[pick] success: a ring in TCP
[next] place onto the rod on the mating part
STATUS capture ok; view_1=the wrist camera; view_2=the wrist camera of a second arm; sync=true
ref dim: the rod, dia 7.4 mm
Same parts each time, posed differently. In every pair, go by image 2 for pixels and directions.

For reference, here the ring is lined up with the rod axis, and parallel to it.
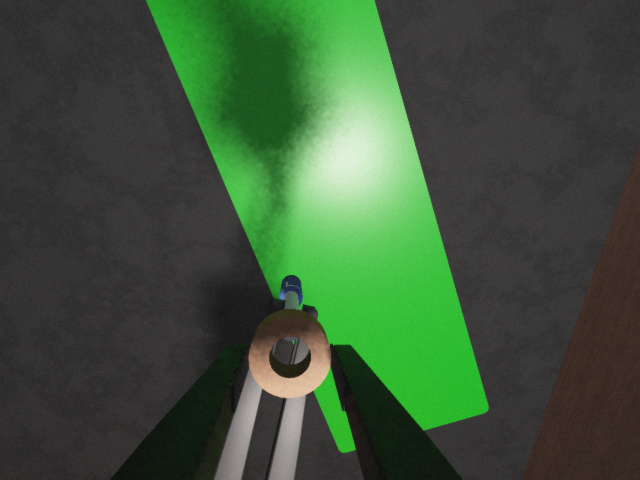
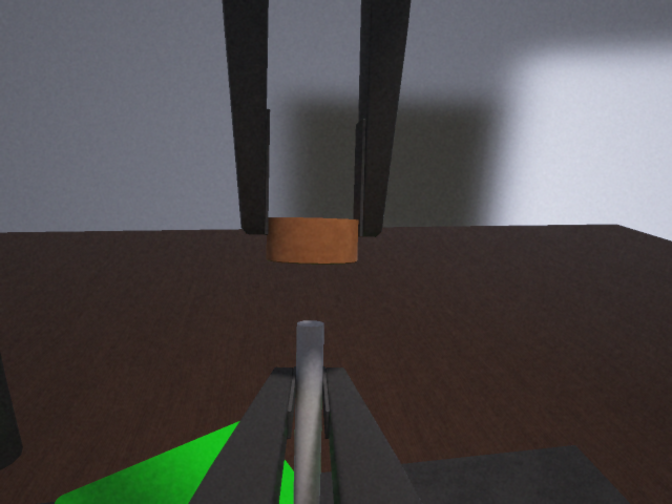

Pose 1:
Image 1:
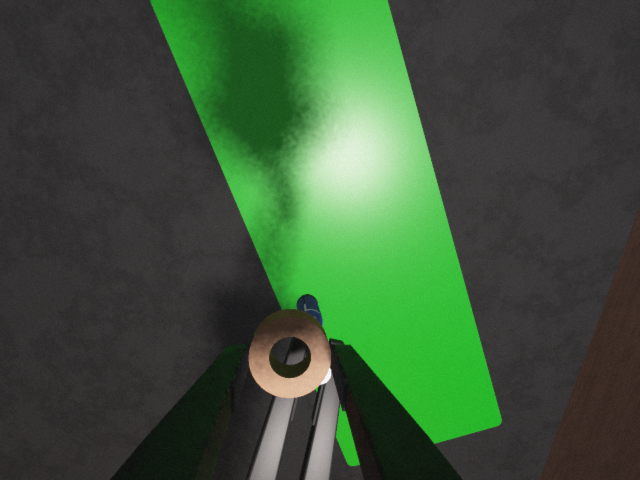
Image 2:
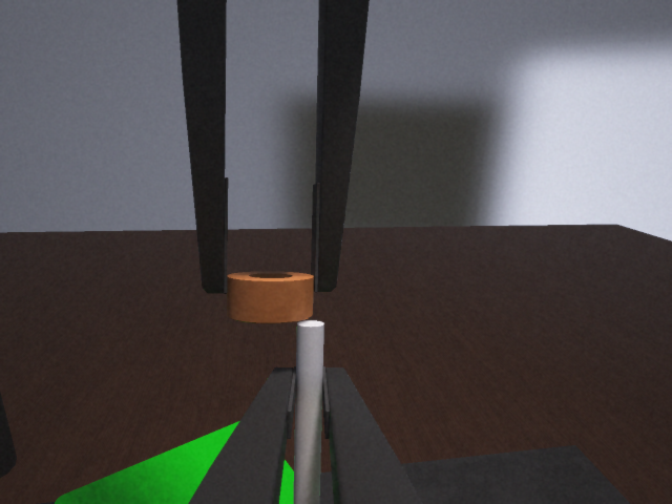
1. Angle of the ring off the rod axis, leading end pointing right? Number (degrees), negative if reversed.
0.0
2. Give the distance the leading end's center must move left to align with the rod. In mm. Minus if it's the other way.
-11.1
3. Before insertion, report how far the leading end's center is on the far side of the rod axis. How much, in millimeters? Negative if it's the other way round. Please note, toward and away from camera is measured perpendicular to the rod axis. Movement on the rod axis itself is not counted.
+7.8
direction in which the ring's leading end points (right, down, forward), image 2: [-0.03, 1.00, 0.06]

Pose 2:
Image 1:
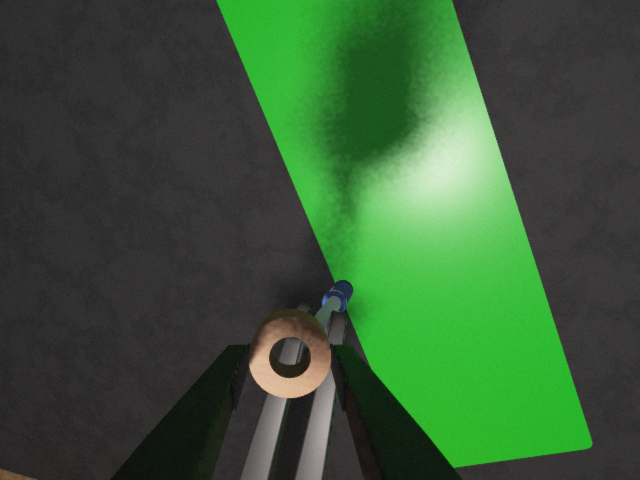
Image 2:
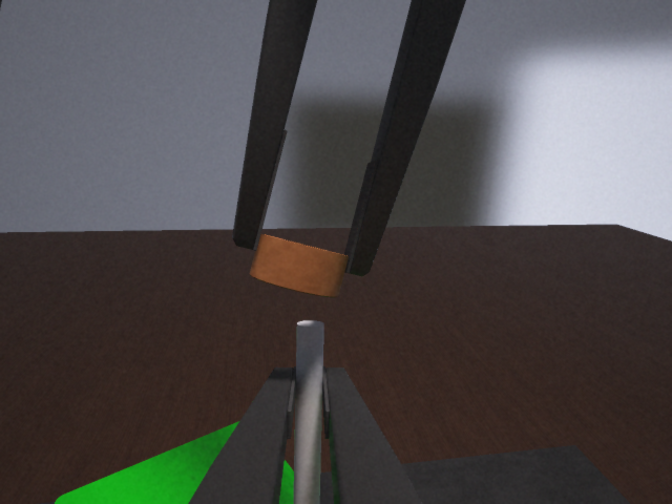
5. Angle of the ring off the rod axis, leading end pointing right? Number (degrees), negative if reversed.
-13.2
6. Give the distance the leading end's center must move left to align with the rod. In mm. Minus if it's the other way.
-4.6
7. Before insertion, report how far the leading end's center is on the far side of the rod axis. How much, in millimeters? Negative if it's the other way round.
-0.9
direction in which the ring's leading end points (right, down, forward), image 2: [-0.25, 0.97, 0.01]

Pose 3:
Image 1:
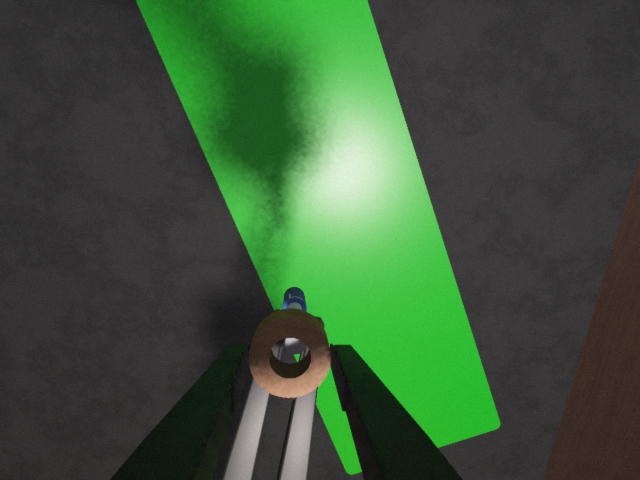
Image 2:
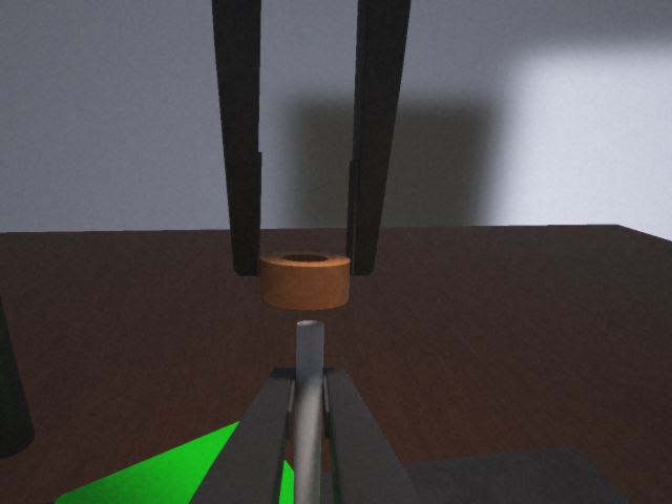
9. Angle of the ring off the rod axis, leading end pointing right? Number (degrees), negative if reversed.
-0.8
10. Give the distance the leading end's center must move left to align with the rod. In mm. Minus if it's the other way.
-2.0
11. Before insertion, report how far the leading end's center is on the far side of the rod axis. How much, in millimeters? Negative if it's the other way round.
+1.0
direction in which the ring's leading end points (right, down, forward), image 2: [-0.04, 0.99, 0.15]

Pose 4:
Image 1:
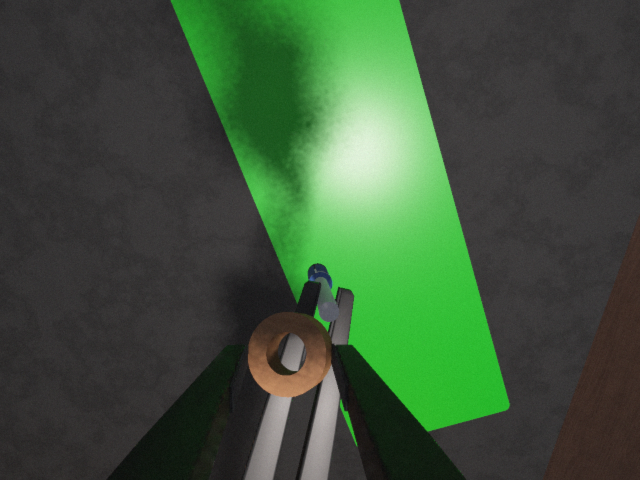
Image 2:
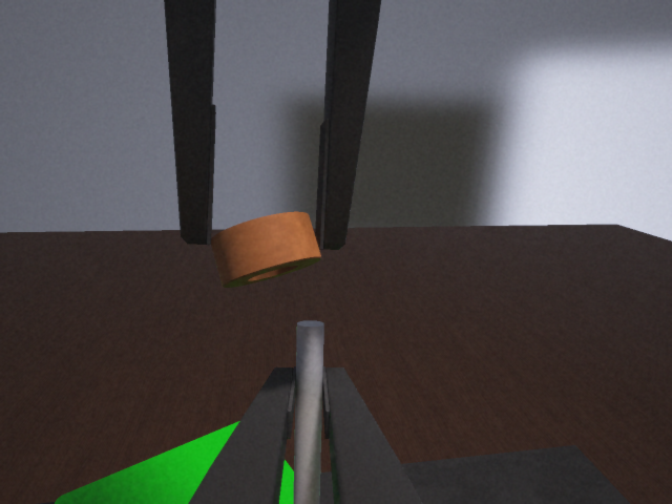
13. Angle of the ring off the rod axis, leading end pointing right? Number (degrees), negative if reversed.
+17.3
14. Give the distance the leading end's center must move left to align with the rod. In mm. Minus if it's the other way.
-9.6
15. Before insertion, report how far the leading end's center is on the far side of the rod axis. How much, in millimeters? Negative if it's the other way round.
-11.2
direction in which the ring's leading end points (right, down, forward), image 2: [0.29, 0.95, -0.10]

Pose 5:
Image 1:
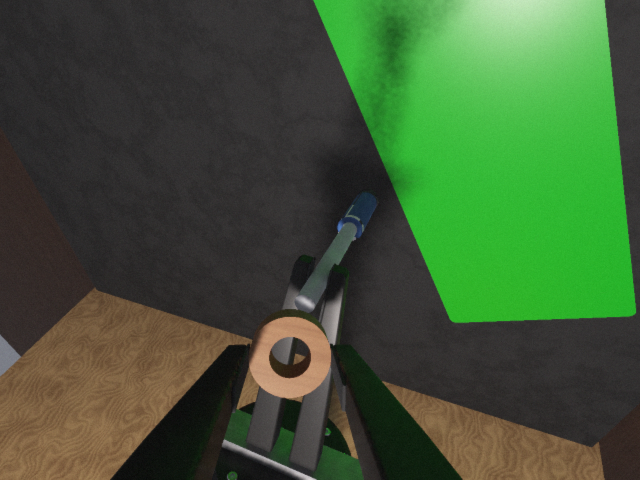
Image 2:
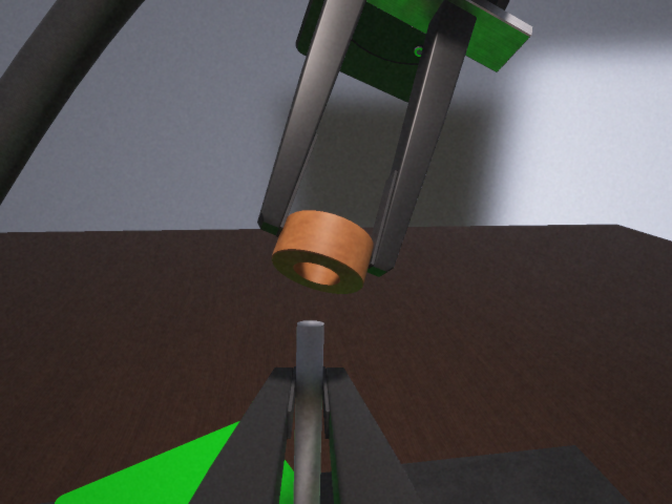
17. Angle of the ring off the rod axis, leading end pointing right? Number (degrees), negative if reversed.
-15.4
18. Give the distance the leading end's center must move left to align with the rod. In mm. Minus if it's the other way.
+1.3
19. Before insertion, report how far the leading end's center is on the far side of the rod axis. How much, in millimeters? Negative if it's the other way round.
-6.5
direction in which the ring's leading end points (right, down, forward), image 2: [-0.26, 0.87, -0.42]
